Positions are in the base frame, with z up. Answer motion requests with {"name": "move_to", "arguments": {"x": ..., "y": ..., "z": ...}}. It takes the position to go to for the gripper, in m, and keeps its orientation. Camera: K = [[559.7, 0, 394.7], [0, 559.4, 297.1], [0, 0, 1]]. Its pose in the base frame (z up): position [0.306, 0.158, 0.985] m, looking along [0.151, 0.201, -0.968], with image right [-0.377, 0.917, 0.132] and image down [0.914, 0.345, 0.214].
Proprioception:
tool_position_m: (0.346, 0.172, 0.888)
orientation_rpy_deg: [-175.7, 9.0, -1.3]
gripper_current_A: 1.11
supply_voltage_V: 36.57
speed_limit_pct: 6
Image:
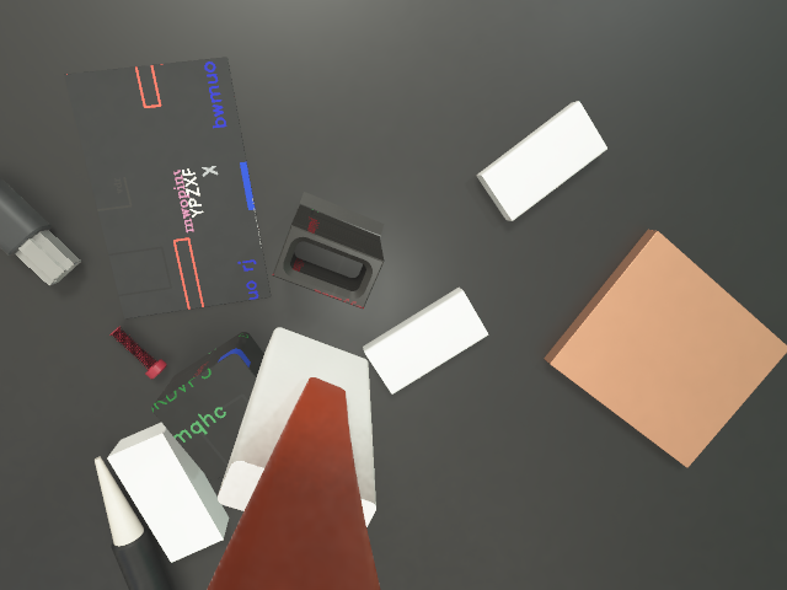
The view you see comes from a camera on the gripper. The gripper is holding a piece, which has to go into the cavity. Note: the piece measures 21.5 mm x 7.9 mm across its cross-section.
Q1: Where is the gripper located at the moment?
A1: (0.346, 0.172, 0.888)
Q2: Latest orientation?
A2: [-175.7, 9.0, -1.3]
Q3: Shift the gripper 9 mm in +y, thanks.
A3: {"name": "move_to", "arguments": {"x": 0.346, "y": 0.181, "z": 0.888}}
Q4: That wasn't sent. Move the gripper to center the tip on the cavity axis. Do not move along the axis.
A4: {"name": "move_to", "arguments": {"x": 0.346, "y": 0.172, "z": 0.888}}
